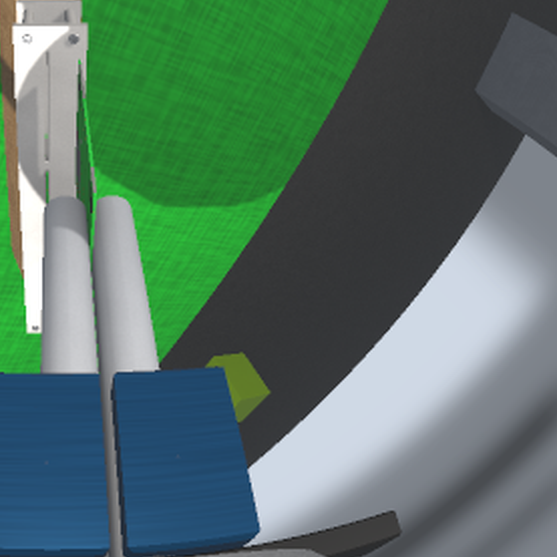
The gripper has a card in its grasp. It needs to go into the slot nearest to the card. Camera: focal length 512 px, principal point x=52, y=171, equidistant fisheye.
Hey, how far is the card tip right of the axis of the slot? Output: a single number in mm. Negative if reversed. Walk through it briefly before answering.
Tip at x=77, y=119, slot at x=46, y=110
Gap along the axis ≈ 10.2 mm
Pushed straight in, it lands at x=76, y=107
Its miss has a component of 29.6 px right
Scale that way ≈ 2.3 px/mm
Offset = 29.6 / 2.3 = 12.9 mm
=> +12.9
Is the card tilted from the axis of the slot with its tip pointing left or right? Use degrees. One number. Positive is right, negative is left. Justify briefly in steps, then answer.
Tip at x=77, y=119
50 mm back along its center line: x=83, y=191
If it were straight, that would be at x=87, y=191
The difference has a component of 3.5 px left
At about 2.97 px/mm, that's 3.5 / 2.97 = 1.2 mm
Its rear end leans asin(1.2 / 50) = 1° that way, so its tip points right
=> +1
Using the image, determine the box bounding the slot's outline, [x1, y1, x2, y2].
[44, 54, 48, 160]
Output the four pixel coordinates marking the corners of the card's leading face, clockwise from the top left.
x=78, y=62, x=80, y=62, x=77, y=169, x=75, y=169
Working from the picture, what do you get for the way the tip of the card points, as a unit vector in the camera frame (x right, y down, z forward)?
[0.00, -0.58, 0.82]
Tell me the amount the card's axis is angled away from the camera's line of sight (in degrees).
29
